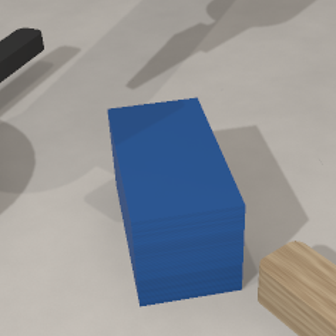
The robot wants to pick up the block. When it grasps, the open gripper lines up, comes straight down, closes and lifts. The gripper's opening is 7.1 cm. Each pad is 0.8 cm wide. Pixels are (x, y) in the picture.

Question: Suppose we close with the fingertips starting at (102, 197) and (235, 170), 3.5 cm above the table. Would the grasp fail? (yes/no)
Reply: no
